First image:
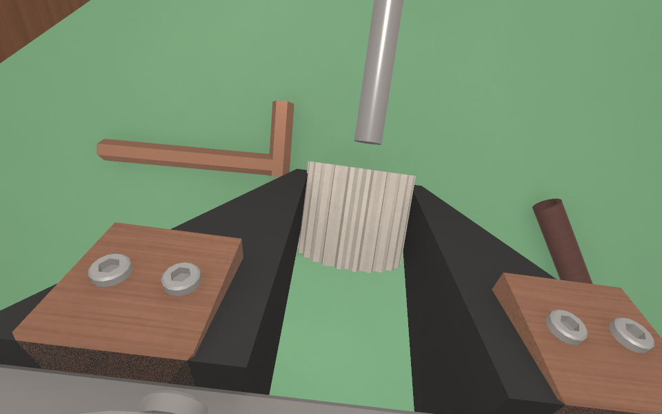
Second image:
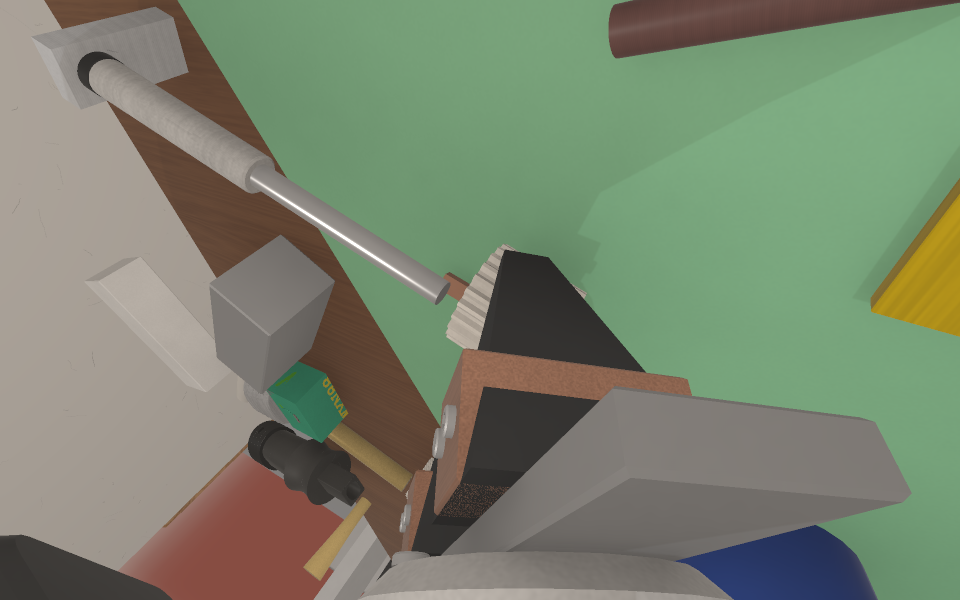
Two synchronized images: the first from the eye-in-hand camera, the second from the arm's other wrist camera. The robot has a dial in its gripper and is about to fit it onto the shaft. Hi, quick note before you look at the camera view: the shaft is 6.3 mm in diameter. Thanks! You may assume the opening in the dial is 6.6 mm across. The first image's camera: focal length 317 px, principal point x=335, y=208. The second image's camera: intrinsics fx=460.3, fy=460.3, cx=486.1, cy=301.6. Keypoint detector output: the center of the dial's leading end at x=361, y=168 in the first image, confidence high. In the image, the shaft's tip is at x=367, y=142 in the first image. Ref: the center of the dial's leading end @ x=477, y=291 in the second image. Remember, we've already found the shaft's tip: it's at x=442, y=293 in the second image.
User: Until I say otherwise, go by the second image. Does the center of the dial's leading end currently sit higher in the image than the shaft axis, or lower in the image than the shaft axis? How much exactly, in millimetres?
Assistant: Higher, 4.9 mm
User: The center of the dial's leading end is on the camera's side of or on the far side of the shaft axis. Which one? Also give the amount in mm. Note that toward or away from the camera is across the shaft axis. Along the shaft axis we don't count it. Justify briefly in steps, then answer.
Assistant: The second image: leading end at x=477, y=291, shaft at x=442, y=293
The first image: leading end at x=361, y=168, shaft at x=367, y=142
Let g be the gap along the axis, d the offset away from the second image's camera, and s the offset downward in the second image
s ≈ -4.9 mm
In the second image it looks 6.6 mm out along the axis: 0.97 g + 0.23 d + 0.01 s = 6.6
In the first image it looks -0.6 mm across the axis (right is positive): -0.85 d - 0.52 s = -0.6
Solving: g = 6.0 mm, d = 3.7 mm
Answer: Far side, 3.7 mm
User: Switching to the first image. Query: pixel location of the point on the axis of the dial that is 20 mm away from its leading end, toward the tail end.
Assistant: x=350, y=246
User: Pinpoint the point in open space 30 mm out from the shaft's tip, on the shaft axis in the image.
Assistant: x=349, y=269
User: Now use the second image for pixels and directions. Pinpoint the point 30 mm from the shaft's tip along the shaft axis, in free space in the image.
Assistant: x=552, y=364
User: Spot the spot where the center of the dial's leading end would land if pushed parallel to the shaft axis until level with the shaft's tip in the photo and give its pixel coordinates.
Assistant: x=457, y=278
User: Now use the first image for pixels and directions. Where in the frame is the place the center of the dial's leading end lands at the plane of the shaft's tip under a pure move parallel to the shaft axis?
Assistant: x=364, y=144
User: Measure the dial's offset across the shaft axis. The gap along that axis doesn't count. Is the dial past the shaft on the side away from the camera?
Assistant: Yes
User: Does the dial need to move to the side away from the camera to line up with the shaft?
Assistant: No
